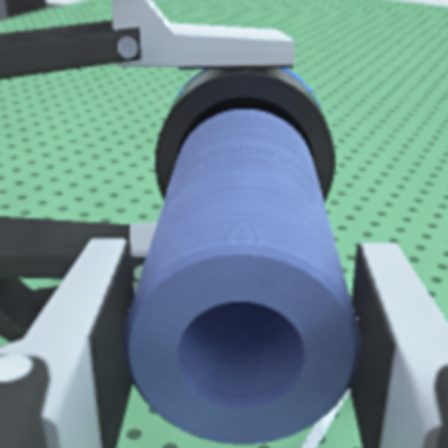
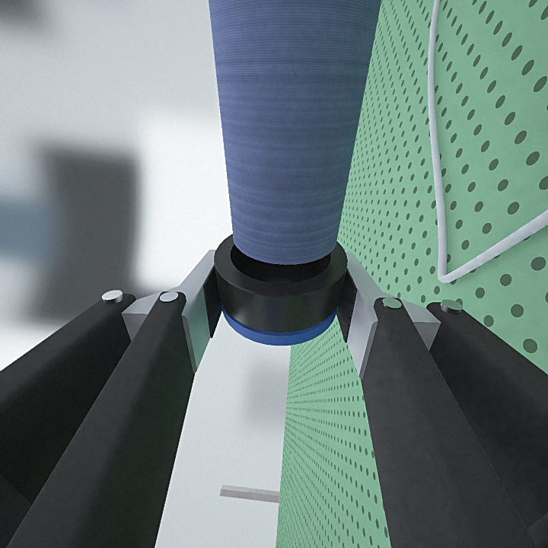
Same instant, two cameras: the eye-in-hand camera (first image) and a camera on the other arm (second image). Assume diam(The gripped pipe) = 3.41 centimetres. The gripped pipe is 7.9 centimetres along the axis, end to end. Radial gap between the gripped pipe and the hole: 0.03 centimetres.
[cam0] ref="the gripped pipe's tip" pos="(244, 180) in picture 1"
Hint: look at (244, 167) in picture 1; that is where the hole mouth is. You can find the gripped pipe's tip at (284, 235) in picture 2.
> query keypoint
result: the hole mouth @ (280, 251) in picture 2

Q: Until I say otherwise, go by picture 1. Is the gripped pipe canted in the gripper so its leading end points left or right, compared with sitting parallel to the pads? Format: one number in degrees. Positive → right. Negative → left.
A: 0
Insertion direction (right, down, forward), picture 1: [0.03, -0.50, 0.86]
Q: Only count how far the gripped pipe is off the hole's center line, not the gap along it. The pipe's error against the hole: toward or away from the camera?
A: Away
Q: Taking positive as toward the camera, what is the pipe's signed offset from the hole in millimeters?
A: -1.3 mm
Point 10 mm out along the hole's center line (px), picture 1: (244, 180)
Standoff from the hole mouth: 6.5 mm
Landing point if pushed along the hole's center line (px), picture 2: (284, 251)
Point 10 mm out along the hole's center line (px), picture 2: (281, 225)
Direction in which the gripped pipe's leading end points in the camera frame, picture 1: [0.03, -0.50, 0.86]
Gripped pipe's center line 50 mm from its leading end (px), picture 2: (293, 24)
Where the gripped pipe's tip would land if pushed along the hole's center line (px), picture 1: (244, 172)
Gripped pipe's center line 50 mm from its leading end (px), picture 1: (242, 268)
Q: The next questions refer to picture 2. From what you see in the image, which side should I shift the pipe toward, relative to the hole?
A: The left
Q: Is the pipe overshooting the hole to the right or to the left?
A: right
